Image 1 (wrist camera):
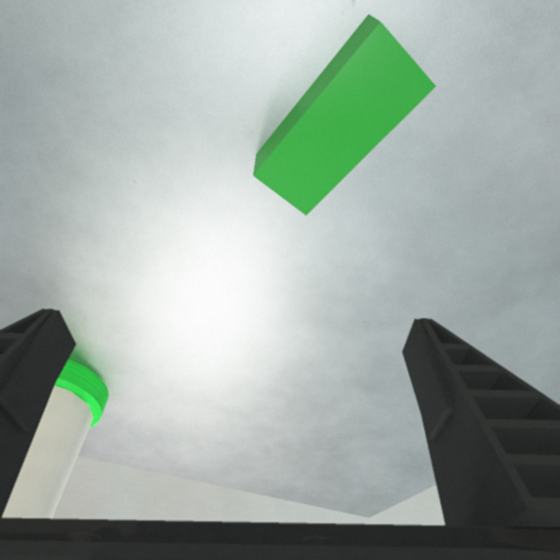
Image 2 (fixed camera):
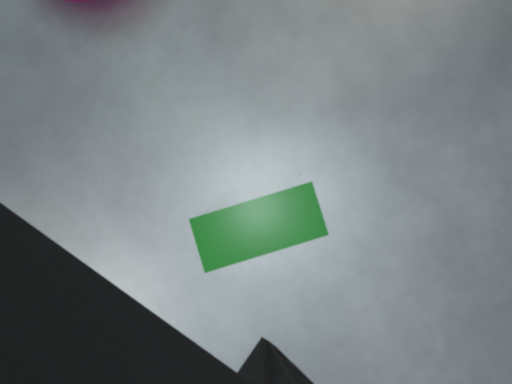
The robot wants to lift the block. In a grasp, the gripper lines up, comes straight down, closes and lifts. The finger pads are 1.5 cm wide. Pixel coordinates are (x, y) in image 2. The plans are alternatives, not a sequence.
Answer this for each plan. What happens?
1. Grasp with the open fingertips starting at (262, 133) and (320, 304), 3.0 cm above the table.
The fingers miss it, and close on air.
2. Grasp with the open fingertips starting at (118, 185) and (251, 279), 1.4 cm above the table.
It slips out as the fingers close.
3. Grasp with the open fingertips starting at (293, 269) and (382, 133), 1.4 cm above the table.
A finger catches its edge, and pushes it aside.
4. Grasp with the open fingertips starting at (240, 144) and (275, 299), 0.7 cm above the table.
It's held firmly, and lifts cleanly.
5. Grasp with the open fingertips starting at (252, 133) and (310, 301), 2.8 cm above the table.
The fingers miss it, and close on air.
